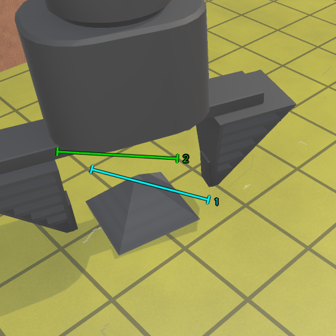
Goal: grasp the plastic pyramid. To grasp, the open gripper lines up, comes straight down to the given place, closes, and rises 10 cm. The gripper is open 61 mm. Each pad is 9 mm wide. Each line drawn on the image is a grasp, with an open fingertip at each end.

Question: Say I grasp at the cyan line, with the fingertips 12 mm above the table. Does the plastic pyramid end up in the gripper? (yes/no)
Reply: no
